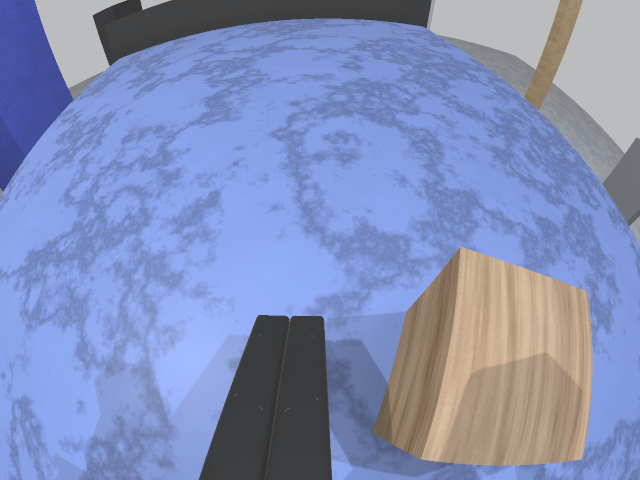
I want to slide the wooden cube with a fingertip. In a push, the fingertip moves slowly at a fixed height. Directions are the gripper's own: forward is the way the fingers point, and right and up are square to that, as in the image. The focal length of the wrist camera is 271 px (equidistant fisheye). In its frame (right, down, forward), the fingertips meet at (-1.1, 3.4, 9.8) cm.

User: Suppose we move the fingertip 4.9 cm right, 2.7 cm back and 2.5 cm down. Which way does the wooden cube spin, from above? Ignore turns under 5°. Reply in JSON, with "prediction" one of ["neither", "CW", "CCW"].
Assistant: {"prediction": "CCW"}
